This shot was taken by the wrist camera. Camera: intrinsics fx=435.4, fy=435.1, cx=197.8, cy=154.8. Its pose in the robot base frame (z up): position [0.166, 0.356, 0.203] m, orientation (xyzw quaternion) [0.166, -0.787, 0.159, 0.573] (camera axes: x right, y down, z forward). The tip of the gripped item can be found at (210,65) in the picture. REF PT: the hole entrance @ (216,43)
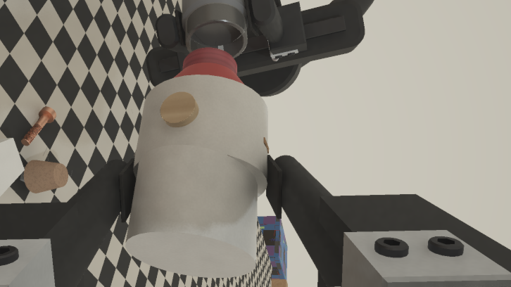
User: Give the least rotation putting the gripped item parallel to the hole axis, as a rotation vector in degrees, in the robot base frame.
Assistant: [6, 0, 2]
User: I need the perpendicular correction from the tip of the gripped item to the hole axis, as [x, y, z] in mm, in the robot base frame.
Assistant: [-1.6, -0.3, 2.9]
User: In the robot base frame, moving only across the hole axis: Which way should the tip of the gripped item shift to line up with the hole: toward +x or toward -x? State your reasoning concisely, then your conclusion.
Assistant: Move to the right ≈ 3.2 mm, along [-0.23, -0.10, 0.97]
Move away from the viewer ≈ 0.9 mm, along [-0.97, 0.02, -0.23]
x: 3.2 × -0.23 + 0.9 × -0.97 = -1.6 mm
Answer: -x
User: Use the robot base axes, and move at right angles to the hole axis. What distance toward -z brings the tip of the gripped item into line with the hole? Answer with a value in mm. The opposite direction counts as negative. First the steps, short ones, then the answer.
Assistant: Move to the right ≈ 3.2 mm, along [-0.23, -0.10, 0.97]
Move away from the viewer ≈ 0.9 mm, along [-0.97, 0.02, -0.23]
z: 3.2 × 0.97 + 0.9 × -0.23 = 2.9 mm
Answer: -2.9
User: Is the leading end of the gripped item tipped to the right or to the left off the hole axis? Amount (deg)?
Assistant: 6 degrees right
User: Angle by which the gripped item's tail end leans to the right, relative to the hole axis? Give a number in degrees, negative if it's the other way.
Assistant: -6
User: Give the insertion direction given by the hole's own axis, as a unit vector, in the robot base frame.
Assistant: [0.00, -0.99, -0.10]
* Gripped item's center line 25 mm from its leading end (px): (205,114)
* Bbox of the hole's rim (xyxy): [189, 23, 243, 61]
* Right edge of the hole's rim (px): (243,41)
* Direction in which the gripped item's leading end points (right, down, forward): [0.09, -0.88, 0.46]
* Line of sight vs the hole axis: 48 degrees
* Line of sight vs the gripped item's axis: 51 degrees
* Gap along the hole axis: 12.8 mm
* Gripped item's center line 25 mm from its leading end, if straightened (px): (212,114)
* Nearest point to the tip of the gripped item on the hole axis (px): (217,66)
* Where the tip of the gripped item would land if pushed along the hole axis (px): (209,42)
